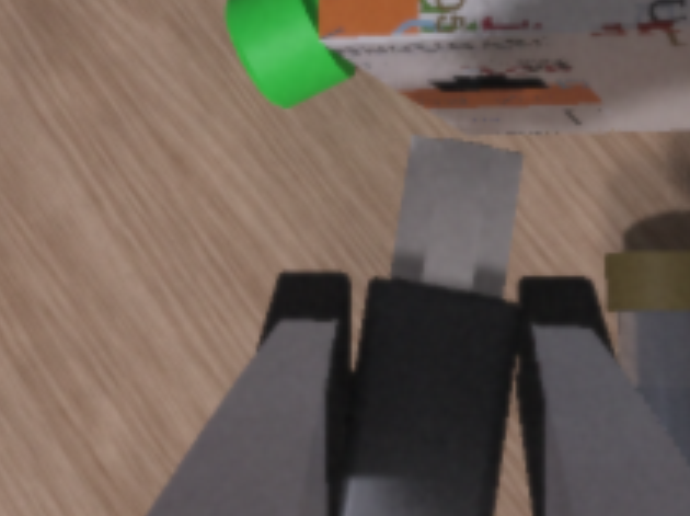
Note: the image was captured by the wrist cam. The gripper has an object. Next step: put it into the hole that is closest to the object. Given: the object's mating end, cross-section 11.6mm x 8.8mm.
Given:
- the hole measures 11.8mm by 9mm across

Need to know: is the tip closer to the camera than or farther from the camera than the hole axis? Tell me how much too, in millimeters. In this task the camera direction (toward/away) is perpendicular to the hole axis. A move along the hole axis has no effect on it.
closer, 9.2 mm
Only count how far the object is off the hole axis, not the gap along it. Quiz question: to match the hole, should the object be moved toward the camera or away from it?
Away from it
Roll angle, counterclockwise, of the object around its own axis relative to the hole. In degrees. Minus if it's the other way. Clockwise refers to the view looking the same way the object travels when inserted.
-14
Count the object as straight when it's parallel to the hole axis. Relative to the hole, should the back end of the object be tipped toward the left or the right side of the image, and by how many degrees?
Toward the right side, 9 degrees
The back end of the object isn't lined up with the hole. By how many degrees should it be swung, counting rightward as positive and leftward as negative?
+9°
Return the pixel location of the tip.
(467, 146)
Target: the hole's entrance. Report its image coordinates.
(489, 84)
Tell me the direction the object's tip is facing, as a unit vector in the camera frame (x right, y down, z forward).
[0.18, -0.97, 0.19]
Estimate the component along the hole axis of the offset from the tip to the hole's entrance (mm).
8.3 mm
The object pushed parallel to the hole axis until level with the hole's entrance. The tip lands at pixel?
(466, 69)
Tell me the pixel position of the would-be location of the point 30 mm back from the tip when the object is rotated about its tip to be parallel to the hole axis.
(470, 444)
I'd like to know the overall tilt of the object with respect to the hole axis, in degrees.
9°
